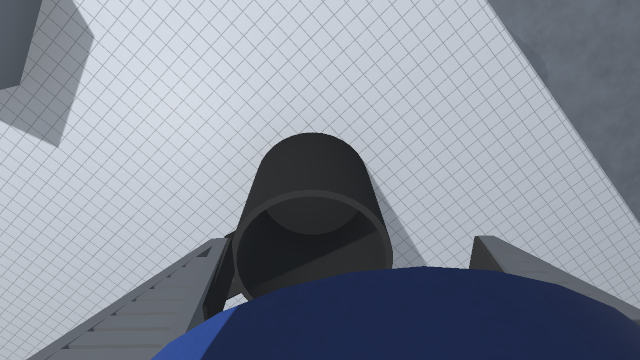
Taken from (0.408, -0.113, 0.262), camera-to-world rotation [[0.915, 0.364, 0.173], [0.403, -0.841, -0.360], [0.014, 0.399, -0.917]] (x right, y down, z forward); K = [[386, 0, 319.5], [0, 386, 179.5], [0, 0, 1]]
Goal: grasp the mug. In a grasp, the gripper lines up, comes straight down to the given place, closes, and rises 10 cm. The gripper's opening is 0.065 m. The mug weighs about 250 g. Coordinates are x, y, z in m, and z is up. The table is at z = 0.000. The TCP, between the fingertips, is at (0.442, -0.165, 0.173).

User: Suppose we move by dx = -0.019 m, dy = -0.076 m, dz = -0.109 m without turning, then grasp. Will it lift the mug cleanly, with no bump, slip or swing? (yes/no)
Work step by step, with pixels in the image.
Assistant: Open fingertips: (197, 237) and (307, 236)
Their height above the table: 0.065 m
Way in: clear.
The fingers overlap it by 0.031 m from their tips.
Width at the pads: 0.003 m
Once gripped, the pads press on it head-on.
Weight: about 250 g
Center of mass: (304, 217), 0.035 m horizontally from the middle of where it's gripped
The pads can hold that.
Answer: yes
